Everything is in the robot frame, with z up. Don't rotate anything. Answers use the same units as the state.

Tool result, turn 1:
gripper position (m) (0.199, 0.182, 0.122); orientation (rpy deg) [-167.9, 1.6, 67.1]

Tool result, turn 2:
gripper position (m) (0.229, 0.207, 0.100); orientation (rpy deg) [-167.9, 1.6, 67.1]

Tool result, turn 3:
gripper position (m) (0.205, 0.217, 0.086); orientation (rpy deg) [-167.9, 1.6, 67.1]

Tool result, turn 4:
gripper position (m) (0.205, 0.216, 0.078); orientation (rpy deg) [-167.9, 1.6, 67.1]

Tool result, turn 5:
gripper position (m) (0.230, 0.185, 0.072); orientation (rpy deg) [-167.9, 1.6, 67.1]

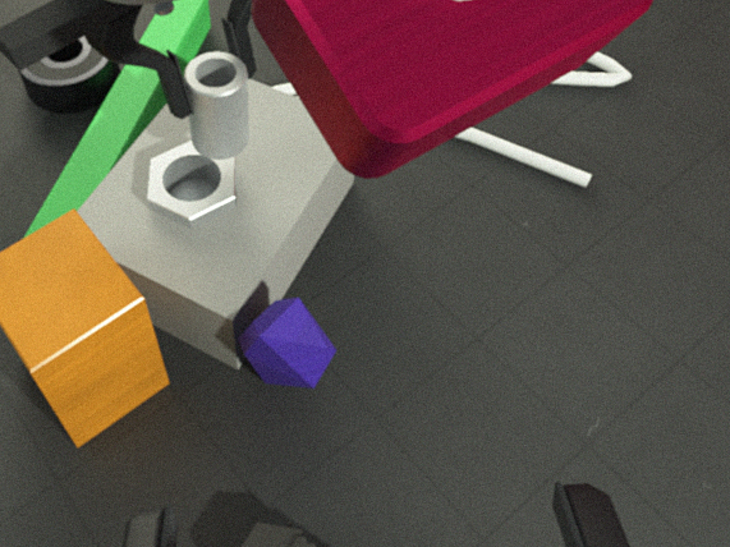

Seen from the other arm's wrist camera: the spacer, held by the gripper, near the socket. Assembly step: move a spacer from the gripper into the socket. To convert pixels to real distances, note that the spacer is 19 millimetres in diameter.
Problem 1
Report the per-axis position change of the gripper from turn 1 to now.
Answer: (0.031, 0.003, -0.050)

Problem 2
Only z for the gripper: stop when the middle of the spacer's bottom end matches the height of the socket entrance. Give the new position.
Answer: (0.230, 0.185, 0.061)

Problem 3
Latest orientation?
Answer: [-167.9, 1.6, 67.1]
